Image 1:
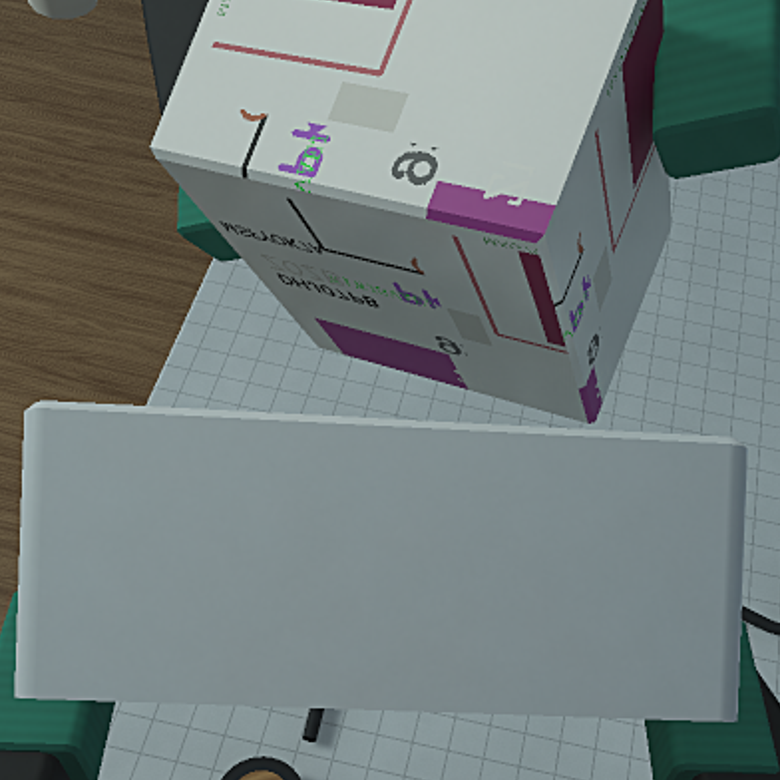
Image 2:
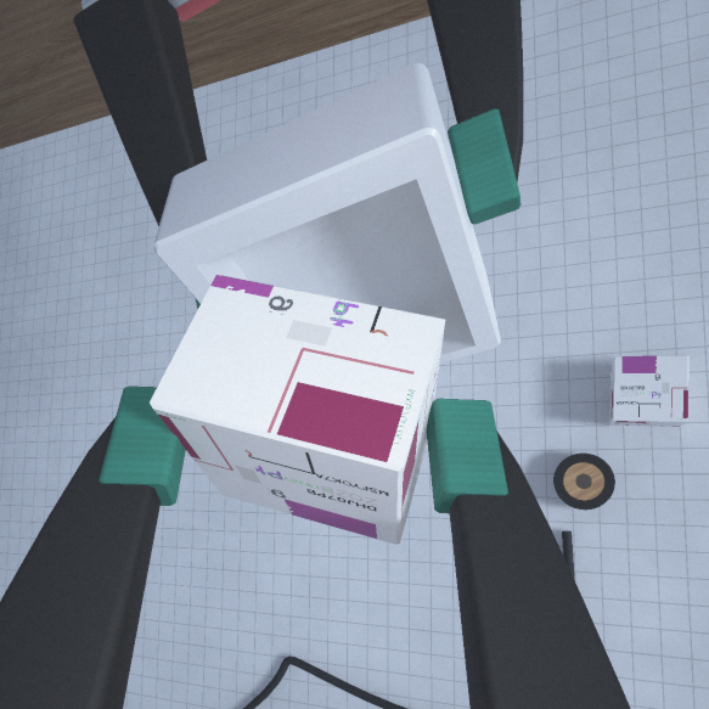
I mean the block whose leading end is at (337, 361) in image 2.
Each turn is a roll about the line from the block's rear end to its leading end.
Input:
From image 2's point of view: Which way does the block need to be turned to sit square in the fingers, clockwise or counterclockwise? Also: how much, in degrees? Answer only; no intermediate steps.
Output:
9° clockwise

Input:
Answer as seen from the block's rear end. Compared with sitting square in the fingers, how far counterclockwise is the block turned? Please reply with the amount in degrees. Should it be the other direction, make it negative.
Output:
+9

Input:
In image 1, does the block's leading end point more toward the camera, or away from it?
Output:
toward

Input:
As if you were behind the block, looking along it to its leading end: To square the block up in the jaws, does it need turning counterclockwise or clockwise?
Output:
clockwise

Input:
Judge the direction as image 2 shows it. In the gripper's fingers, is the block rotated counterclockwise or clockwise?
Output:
counterclockwise
